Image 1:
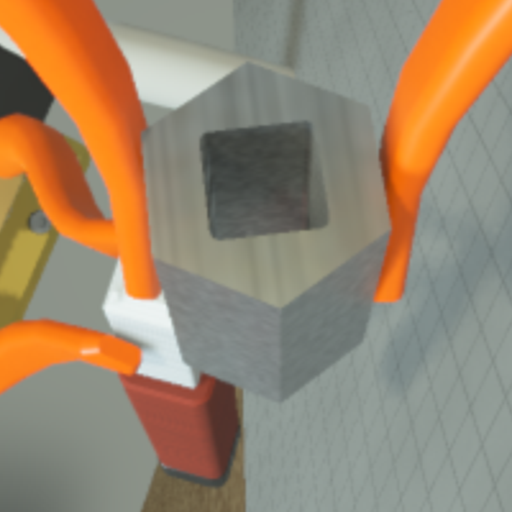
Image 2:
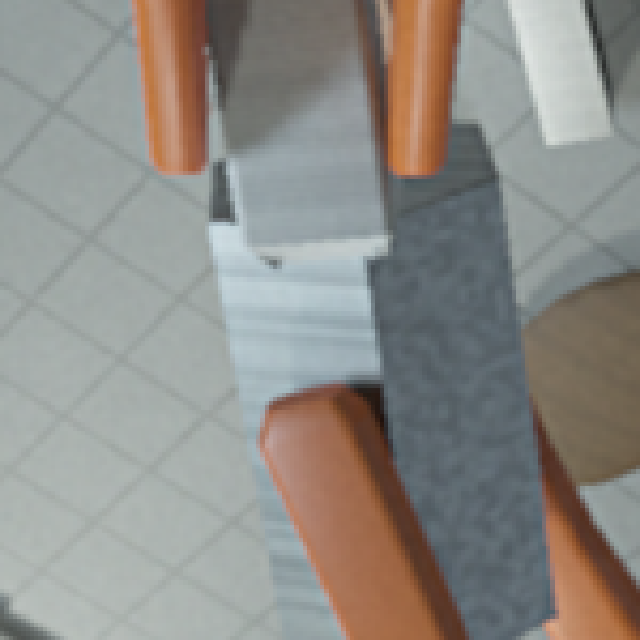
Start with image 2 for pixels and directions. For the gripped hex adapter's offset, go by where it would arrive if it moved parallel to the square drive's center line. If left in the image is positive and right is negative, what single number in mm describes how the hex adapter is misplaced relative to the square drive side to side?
-2.0 mm
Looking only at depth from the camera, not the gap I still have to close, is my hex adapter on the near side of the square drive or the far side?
It's on the far side.
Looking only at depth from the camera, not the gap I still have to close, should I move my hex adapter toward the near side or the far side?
Toward the near side.
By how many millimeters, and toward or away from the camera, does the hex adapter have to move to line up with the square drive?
12.9 mm toward the camera.
